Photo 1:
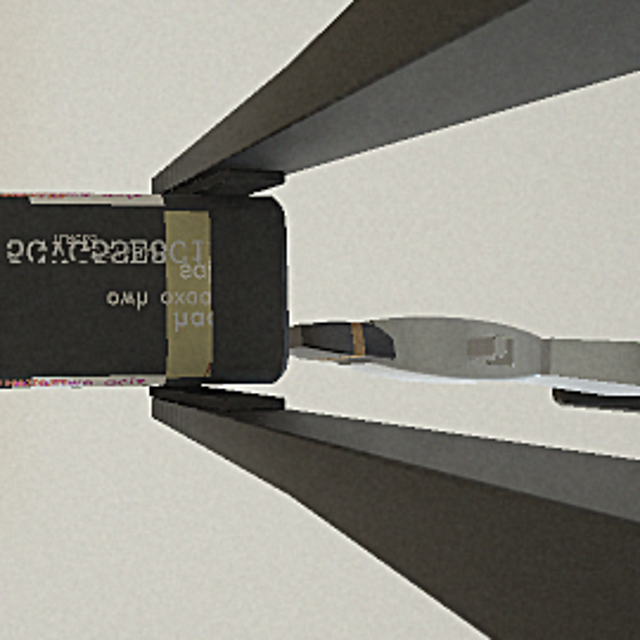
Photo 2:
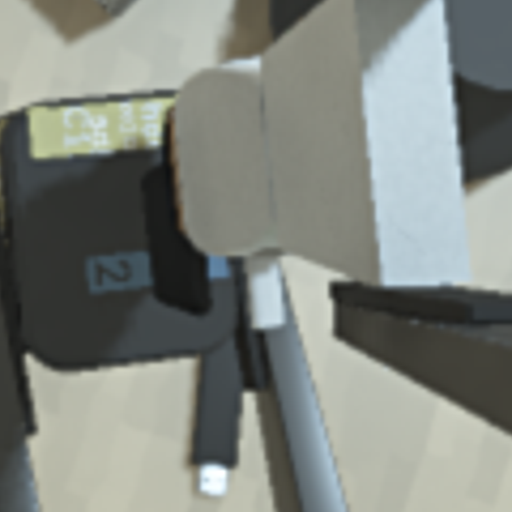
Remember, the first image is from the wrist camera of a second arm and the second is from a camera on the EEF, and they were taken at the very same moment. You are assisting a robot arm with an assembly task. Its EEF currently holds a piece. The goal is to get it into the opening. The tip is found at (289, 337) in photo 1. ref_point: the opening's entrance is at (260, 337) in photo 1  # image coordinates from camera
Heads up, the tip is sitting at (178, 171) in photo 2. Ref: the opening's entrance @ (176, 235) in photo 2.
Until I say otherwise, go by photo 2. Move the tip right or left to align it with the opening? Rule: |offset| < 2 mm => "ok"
ok
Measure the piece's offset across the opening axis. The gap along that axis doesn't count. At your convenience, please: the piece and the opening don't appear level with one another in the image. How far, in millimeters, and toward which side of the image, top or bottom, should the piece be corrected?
Toward the bottom, 8.5 mm
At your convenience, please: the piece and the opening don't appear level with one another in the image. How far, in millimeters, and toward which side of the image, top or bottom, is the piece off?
Toward the top, 8.5 mm
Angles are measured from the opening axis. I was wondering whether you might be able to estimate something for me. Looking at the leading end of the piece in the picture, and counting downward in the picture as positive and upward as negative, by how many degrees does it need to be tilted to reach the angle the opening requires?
-3°
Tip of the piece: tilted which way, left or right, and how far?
5° to the left
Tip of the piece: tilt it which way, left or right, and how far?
5° to the right
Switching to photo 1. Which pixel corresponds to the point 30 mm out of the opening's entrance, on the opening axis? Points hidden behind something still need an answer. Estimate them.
(431, 335)
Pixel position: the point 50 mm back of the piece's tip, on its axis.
(547, 361)
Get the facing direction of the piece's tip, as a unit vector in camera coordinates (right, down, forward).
[-0.98, -0.09, -0.17]
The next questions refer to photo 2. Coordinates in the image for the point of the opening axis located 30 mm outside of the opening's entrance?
(226, 241)
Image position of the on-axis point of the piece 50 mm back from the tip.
(318, 146)
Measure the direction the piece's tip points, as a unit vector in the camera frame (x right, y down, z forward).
[-0.34, 0.05, 0.94]
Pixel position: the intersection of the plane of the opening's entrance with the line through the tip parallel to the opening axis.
(167, 172)
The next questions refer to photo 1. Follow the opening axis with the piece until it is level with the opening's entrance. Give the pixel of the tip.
(247, 337)
